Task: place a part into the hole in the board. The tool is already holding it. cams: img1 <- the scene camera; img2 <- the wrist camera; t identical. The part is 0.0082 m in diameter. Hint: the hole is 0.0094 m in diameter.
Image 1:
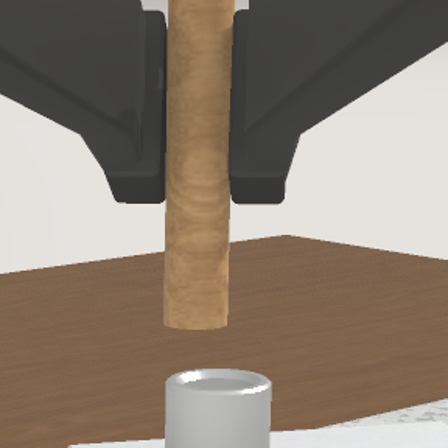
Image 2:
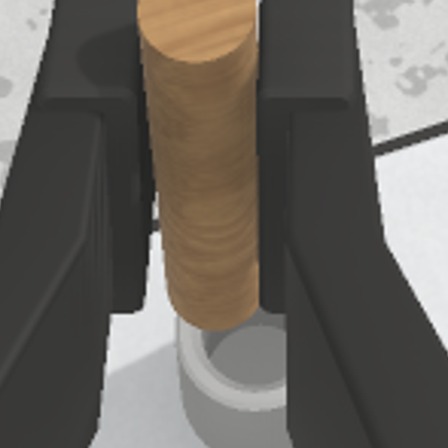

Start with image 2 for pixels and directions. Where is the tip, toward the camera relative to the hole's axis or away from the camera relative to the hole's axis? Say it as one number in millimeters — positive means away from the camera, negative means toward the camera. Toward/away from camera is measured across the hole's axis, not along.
0.8
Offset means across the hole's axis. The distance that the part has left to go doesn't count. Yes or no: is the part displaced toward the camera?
No
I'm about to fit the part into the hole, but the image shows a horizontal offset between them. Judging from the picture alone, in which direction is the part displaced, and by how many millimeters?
Left, 3.1 mm.
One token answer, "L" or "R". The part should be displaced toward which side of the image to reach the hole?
R
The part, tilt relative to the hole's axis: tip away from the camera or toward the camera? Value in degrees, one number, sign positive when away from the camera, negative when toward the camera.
-0.2
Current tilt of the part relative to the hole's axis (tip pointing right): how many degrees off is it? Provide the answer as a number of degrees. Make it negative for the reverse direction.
-0.1
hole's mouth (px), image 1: [218, 379]
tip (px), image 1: [195, 323]
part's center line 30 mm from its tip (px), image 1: [199, 84]
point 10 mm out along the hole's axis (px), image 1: [220, 303]
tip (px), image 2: [216, 280]
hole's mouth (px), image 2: [256, 324]
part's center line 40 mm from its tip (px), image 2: [198, 24]
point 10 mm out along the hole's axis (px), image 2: [253, 271]
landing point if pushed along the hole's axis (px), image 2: [219, 319]
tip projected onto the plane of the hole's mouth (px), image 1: [194, 378]
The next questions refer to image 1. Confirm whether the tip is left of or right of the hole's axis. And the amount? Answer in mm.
left, 3.1 mm
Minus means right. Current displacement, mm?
3.1 mm
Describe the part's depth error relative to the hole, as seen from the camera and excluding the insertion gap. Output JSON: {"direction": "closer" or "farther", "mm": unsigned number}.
{"direction": "farther", "mm": 0.6}
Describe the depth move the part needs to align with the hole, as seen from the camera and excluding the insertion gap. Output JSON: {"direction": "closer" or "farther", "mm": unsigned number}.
{"direction": "closer", "mm": 0.6}
